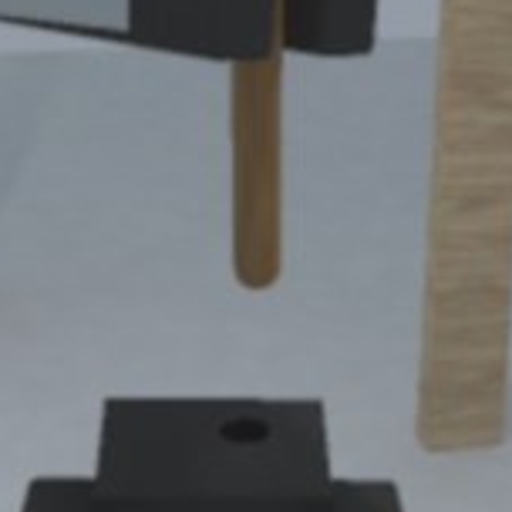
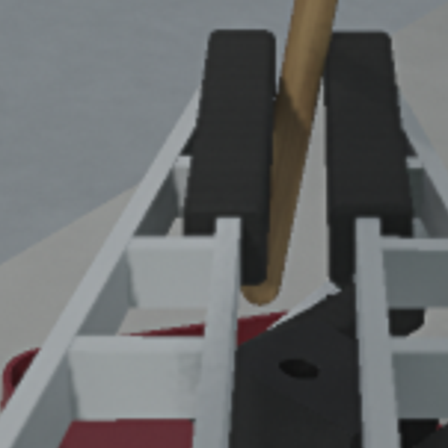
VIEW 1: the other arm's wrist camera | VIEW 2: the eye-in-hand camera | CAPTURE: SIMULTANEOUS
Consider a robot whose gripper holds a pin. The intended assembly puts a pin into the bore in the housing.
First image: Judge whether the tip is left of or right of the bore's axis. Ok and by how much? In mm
right, 1 mm
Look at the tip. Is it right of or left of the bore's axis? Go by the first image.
right
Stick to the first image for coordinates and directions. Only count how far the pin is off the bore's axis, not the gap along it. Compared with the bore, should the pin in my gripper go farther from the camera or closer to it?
It should go closer to the camera.
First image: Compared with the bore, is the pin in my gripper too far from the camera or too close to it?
It's too far from the camera.
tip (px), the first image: (257, 287)
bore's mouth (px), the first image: (244, 429)
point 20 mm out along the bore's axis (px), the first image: (247, 235)
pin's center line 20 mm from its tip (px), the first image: (256, 84)
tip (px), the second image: (257, 302)
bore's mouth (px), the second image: (299, 368)
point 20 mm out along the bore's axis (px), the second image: (330, 218)
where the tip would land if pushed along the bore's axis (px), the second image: (241, 384)
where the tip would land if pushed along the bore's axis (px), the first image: (255, 384)
